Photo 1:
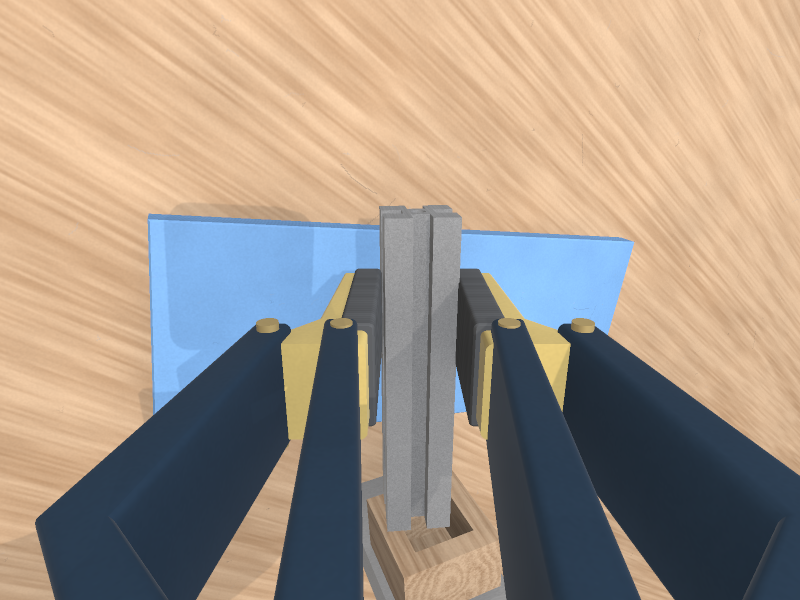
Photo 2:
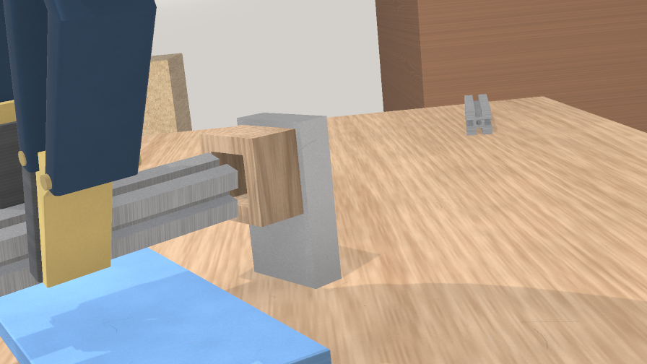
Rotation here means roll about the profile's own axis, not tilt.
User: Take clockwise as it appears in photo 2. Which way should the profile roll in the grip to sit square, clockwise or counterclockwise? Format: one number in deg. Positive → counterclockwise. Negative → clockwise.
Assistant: -6.0
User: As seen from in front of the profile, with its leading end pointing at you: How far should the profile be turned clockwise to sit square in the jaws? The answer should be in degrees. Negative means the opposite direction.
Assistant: -6.0
